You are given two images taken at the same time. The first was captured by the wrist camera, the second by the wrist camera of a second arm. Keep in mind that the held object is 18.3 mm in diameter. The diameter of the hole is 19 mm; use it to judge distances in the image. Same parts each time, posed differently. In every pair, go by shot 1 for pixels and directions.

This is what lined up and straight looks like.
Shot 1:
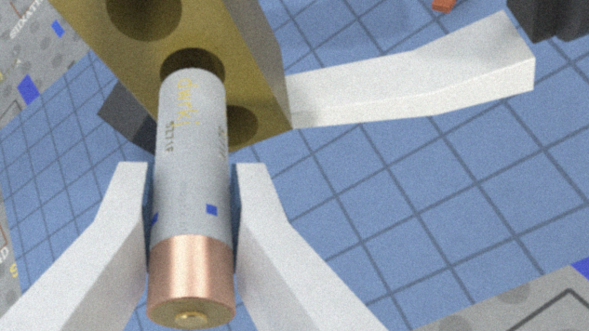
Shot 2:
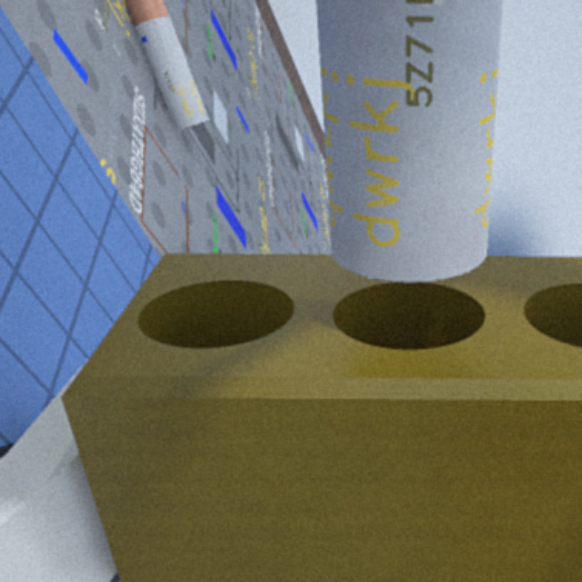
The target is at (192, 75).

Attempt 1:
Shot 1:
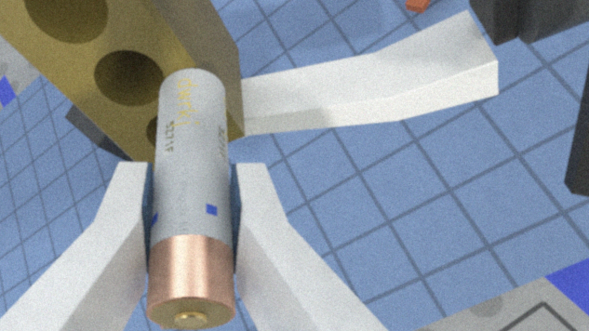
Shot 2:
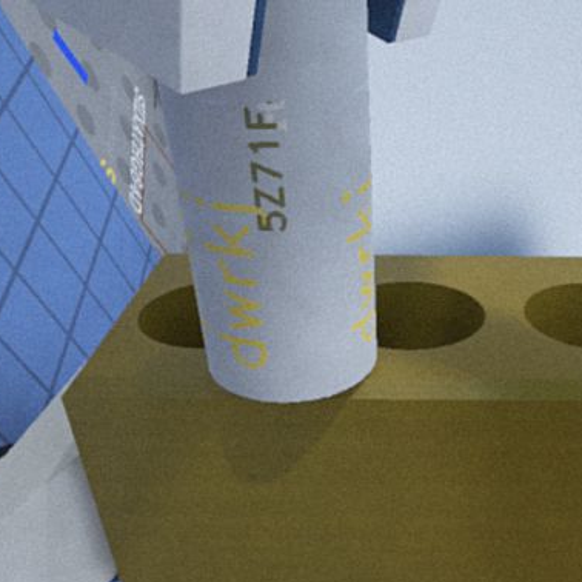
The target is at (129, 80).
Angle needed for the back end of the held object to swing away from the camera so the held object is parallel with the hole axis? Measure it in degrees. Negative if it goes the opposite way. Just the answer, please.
0
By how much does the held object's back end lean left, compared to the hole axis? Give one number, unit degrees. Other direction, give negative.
0
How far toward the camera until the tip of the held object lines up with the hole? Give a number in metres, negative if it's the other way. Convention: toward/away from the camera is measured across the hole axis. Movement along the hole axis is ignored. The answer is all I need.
+0.0029

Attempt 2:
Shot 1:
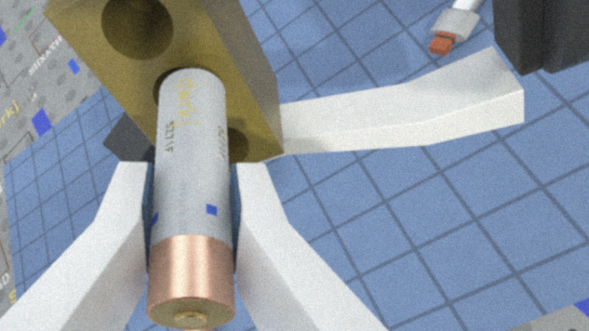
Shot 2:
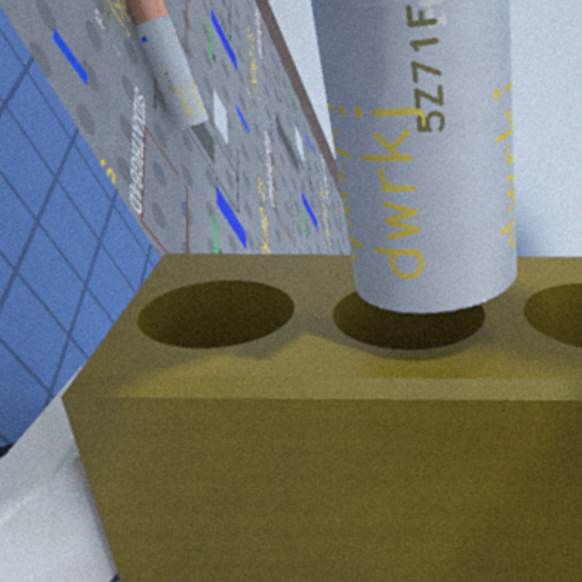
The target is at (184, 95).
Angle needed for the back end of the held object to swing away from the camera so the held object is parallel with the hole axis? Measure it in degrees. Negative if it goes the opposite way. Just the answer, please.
-5
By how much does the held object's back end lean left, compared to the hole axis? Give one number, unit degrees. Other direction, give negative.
-3
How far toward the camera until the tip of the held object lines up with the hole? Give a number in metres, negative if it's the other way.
-0.0054
